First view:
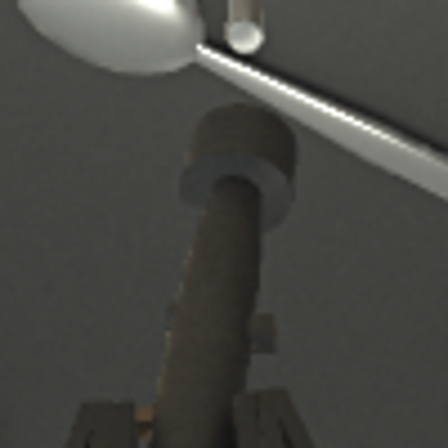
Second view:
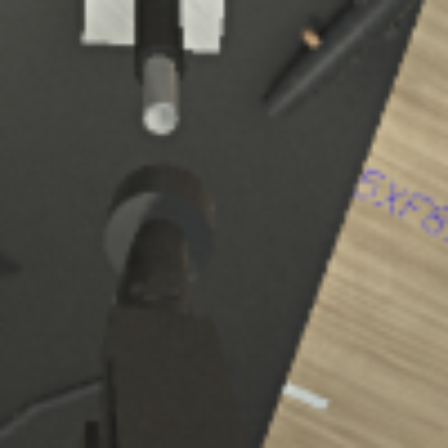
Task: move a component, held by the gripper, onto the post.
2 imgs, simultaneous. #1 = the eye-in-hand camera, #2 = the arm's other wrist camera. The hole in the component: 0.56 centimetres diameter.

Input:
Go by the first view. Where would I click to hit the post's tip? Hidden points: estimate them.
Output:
(245, 38)

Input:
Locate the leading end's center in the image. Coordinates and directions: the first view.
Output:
(244, 146)

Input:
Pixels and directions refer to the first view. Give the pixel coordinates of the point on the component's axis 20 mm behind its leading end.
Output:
(225, 254)

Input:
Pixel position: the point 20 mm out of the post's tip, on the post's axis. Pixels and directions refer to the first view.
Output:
(245, 115)

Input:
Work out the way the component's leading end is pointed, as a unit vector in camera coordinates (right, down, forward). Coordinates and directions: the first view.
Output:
[0.09, -0.67, 0.74]

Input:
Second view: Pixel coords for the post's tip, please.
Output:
(160, 119)

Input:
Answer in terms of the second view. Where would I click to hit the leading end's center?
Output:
(162, 211)

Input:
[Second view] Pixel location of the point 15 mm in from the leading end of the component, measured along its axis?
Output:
(157, 261)

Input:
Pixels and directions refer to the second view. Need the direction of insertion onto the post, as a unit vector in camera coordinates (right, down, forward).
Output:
[-0.06, -0.50, 0.86]

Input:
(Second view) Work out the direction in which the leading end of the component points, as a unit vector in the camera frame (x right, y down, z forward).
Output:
[-0.01, -0.39, 0.92]

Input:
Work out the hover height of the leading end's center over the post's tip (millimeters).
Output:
27

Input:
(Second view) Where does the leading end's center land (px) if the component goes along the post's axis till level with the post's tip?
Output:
(160, 118)

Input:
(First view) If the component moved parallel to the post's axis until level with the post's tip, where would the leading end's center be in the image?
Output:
(244, 39)

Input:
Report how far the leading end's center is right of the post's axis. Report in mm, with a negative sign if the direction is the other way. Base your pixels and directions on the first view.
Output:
0

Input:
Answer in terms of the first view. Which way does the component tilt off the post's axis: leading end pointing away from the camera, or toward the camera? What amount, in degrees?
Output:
4° toward

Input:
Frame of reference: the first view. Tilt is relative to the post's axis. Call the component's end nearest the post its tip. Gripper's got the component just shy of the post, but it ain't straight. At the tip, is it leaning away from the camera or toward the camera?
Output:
Toward

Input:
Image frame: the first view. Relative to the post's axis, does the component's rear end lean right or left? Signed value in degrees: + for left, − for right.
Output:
6

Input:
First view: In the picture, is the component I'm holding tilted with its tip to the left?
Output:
No

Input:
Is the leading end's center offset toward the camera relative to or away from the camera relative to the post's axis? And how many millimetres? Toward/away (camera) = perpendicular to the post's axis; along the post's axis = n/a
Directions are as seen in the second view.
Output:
0 mm
